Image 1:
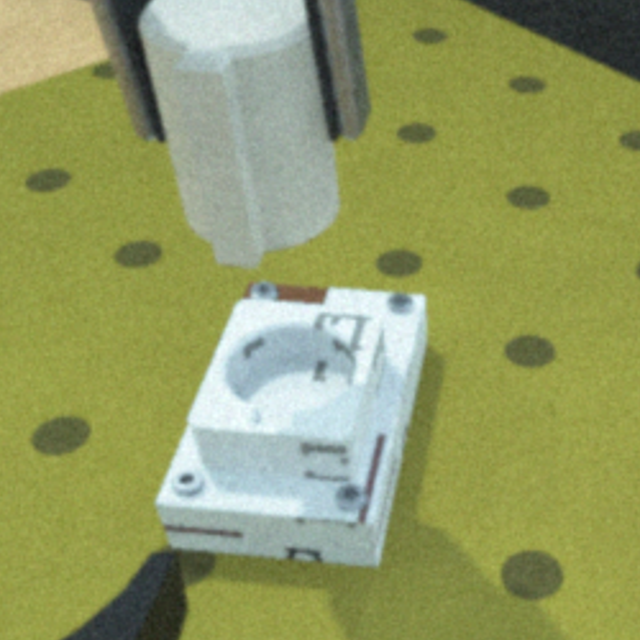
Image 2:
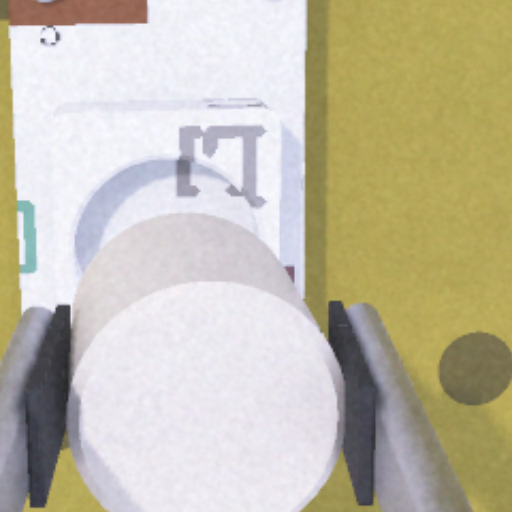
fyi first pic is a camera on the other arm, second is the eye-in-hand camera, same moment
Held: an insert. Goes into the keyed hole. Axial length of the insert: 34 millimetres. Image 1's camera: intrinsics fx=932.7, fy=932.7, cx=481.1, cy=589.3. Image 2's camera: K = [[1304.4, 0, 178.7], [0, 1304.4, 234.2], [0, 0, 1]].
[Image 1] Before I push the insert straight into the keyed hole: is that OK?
Yes. It's lined up and straight, so push it straight in.
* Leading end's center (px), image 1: (264, 212)
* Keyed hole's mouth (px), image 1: (290, 364)
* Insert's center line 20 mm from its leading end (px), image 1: (245, 101)
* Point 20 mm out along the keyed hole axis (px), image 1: (276, 283)
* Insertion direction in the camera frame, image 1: [-0.02, 0.60, 0.80]
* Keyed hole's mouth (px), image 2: (168, 252)
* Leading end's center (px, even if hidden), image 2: (184, 320)
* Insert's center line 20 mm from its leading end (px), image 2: (197, 374)
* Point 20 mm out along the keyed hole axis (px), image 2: (176, 288)
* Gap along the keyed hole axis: 35.0 mm
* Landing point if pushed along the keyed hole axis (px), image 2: (168, 252)
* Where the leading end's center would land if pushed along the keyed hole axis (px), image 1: (290, 364)
